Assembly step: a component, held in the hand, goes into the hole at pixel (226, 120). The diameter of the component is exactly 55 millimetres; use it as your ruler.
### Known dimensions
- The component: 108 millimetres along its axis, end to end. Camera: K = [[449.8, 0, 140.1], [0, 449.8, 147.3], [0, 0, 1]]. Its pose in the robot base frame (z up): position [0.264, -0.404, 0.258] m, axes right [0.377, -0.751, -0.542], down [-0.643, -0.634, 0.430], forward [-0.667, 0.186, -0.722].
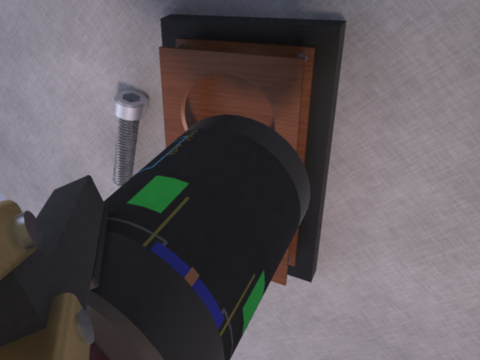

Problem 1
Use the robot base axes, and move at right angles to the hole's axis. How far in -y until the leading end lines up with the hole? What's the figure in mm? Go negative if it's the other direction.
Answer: -24.7
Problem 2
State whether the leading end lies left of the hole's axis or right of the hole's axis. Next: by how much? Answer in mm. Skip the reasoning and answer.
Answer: right, 37.8 mm
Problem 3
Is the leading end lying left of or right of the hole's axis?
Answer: right
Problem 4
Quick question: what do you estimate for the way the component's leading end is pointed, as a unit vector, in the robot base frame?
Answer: [0.00, 0.00, -1.00]
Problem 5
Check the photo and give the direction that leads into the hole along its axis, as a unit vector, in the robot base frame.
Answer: [0.00, 0.00, -1.00]
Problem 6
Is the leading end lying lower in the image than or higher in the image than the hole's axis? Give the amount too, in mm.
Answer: higher, 20.3 mm
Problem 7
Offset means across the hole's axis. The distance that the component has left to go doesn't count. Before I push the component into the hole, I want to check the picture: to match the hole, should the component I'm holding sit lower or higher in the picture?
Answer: lower
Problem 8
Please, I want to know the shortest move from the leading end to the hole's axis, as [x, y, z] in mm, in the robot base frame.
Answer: [-35.1, 24.7, 0.0]
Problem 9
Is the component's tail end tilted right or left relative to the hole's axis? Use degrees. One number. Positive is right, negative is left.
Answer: 0
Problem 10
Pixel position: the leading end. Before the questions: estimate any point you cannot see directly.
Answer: [239, 177]
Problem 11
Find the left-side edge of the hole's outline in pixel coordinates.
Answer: [183, 109]
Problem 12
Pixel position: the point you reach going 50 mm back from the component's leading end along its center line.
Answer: [177, 254]
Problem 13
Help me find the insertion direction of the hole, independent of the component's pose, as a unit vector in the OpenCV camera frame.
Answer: [0.54, -0.43, 0.72]
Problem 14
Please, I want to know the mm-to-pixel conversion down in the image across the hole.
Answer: 1.5
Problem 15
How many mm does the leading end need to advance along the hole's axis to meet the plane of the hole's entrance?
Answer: 79.6 mm
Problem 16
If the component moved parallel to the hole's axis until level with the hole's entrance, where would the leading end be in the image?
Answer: [298, 104]
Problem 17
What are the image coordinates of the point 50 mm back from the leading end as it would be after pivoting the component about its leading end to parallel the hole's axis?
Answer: [177, 254]
